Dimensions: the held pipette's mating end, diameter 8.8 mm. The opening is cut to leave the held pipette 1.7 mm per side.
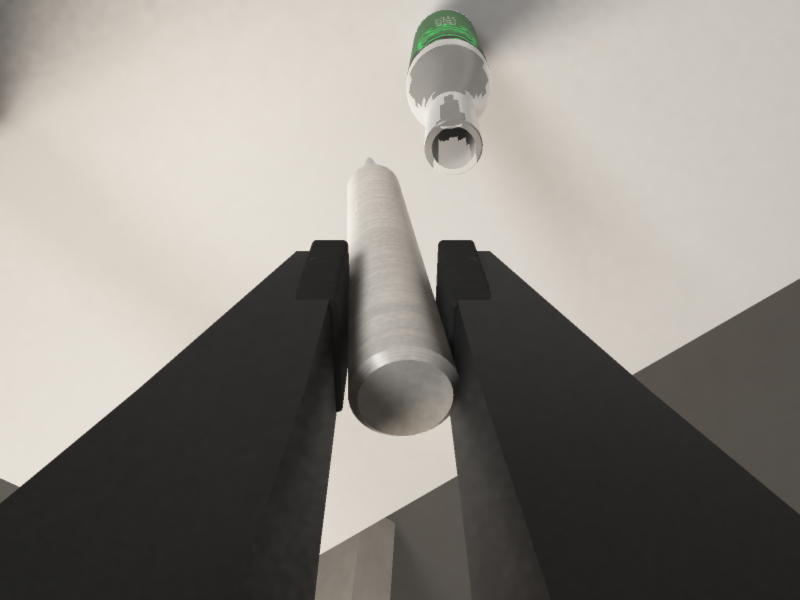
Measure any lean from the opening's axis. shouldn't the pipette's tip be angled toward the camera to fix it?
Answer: yes
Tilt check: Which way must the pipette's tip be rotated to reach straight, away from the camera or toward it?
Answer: The tip must be rotated 8° toward the camera.
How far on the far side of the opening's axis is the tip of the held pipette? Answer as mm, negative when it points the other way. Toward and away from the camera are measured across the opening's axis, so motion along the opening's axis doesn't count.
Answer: +4.9
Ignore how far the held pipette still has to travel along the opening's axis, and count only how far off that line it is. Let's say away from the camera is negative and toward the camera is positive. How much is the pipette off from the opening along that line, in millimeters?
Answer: -4.9 mm
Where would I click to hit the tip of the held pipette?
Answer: [369, 160]
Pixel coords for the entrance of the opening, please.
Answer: [453, 148]
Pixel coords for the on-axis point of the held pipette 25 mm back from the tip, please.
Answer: [373, 185]
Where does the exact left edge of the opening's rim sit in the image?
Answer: [431, 146]
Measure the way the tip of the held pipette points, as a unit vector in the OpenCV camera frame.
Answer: [-0.08, -0.47, 0.88]
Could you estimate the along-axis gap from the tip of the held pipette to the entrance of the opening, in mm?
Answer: 2.9
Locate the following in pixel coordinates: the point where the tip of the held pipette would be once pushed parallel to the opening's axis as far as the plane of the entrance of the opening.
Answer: [370, 156]
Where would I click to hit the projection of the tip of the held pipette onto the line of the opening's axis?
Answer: [453, 151]
